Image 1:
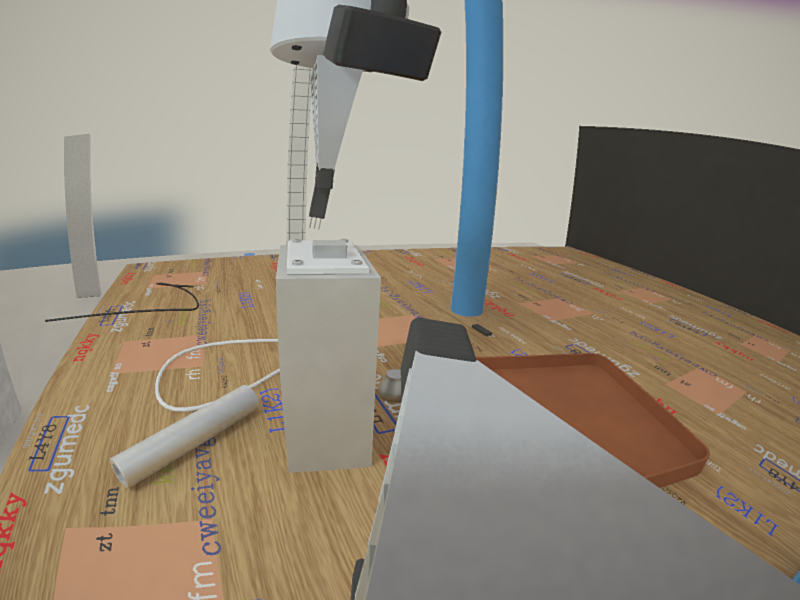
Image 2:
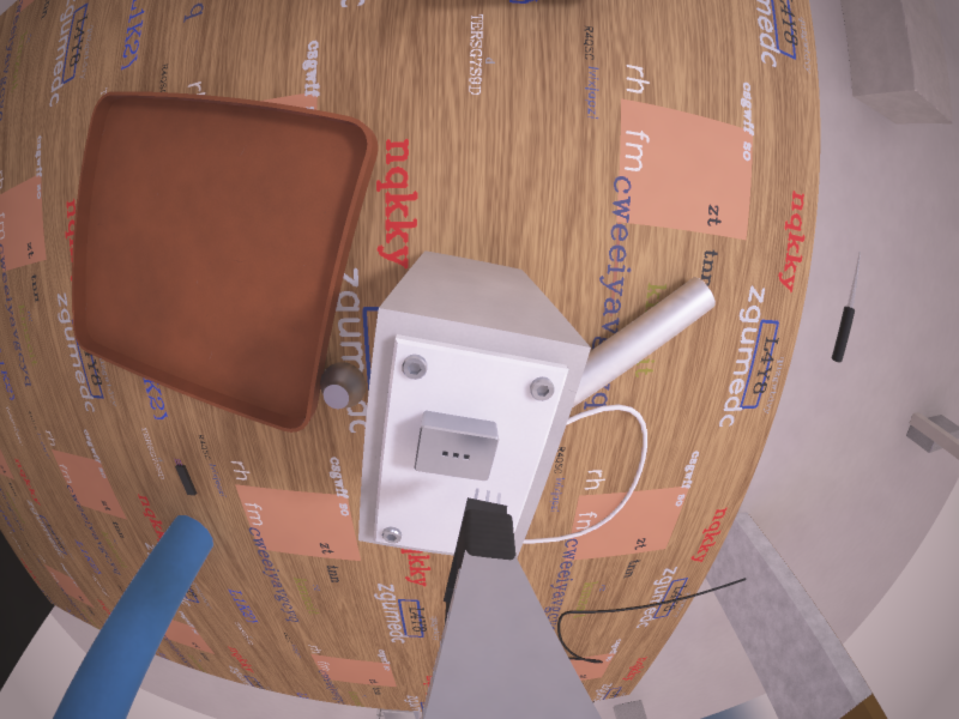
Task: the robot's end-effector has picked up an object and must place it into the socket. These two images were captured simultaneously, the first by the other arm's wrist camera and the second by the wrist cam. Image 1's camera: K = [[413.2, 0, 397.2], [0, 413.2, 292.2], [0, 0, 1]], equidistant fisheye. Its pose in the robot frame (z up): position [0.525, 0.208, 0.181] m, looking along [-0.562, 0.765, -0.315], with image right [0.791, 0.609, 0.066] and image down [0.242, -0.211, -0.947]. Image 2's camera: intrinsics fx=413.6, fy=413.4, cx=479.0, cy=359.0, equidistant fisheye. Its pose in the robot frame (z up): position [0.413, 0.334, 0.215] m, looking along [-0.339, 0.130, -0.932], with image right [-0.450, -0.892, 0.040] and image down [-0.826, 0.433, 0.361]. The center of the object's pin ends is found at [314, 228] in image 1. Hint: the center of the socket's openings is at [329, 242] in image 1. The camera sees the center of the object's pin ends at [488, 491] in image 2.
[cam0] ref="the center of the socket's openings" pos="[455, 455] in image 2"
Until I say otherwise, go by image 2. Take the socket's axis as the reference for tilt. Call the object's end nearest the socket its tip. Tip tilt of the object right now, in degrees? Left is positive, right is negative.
-8°
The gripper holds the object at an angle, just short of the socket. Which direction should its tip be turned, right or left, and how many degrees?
Left, 8 degrees
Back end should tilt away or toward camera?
away
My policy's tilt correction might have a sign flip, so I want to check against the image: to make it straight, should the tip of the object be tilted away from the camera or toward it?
The tip should be tilted toward the camera.
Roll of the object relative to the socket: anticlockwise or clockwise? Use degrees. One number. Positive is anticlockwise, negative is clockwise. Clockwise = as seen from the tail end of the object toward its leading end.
1
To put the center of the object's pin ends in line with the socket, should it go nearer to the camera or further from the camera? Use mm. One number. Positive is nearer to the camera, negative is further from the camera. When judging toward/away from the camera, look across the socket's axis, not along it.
5.7
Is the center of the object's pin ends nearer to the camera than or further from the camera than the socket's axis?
further
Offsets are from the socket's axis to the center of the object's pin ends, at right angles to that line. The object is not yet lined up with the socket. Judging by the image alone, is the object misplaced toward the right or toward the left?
Toward the right
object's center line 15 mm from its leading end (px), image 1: [319, 202]
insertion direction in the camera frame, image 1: [-0.07, 0.95, 0.31]
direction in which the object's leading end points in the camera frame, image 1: [-0.25, 0.90, 0.36]
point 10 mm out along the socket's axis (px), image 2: [455, 481]
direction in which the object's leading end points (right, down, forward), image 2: [0.10, -0.23, 0.97]
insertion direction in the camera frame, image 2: [-0.04, -0.36, 0.93]
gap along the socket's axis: 7.0 mm
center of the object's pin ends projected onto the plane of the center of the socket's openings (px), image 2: [486, 473]
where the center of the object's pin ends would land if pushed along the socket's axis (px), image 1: [314, 240]
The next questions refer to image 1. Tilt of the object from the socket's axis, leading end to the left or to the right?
left
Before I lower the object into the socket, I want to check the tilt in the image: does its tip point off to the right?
No
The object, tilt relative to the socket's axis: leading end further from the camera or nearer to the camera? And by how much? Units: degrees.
5 degrees further
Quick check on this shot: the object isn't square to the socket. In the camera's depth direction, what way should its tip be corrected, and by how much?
Toward the camera, 5°
